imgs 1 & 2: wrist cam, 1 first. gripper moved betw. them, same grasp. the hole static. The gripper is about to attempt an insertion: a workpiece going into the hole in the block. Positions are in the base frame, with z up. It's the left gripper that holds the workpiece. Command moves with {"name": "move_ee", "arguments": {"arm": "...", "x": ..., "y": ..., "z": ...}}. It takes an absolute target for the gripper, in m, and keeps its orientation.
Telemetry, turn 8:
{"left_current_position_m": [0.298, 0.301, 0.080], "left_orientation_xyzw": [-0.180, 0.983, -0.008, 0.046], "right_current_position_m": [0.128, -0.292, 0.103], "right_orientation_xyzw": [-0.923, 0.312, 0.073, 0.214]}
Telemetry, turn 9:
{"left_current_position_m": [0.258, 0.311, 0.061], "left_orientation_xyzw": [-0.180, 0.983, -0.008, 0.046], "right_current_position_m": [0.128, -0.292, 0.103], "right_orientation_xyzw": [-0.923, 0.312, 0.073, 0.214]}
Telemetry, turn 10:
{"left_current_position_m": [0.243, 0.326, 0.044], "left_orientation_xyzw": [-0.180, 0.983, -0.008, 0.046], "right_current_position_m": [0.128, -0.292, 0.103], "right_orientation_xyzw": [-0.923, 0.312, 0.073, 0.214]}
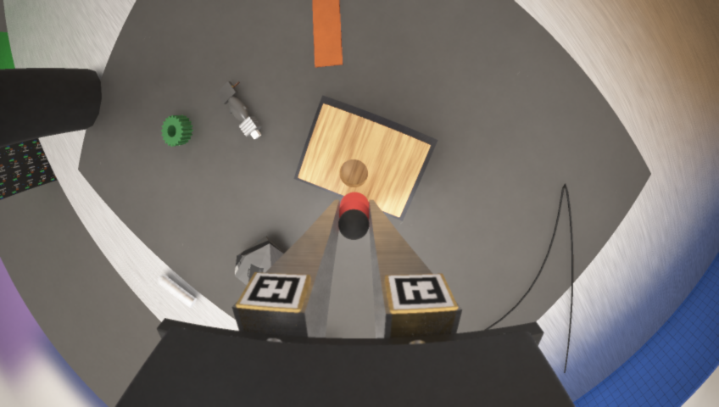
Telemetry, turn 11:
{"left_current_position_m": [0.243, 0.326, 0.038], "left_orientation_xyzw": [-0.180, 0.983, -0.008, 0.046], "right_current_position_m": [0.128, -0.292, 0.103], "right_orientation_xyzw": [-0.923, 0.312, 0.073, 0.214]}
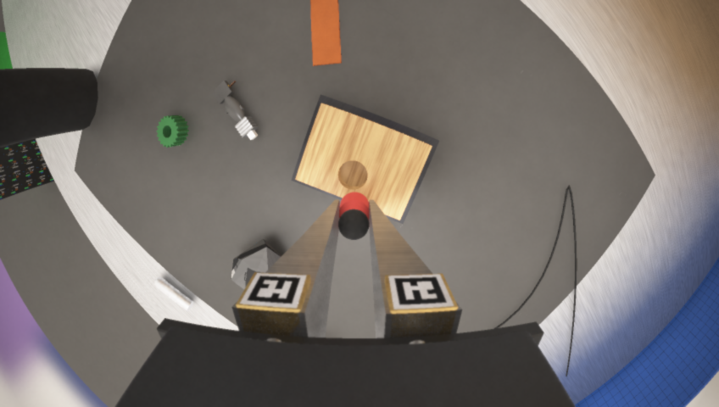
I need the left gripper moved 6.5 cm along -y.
{"name": "move_ee", "arguments": {"arm": "left", "x": 0.243, "y": 0.261, "z": 0.038}}
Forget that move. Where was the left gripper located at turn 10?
[0.243, 0.326, 0.044]
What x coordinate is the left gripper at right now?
0.243
